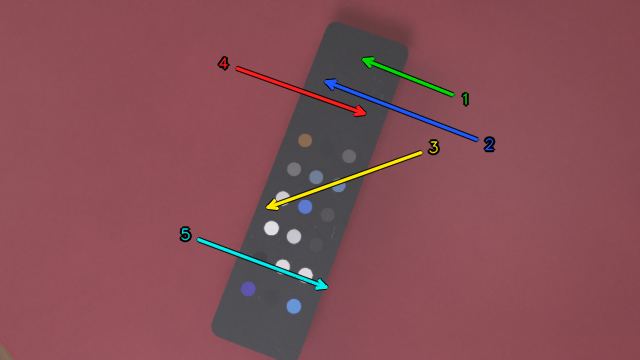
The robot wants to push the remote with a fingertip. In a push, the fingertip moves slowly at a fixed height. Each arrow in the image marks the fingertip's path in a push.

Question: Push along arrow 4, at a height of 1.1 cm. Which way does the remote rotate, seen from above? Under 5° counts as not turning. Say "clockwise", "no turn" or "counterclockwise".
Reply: clockwise

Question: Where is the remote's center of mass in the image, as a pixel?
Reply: (313, 187)
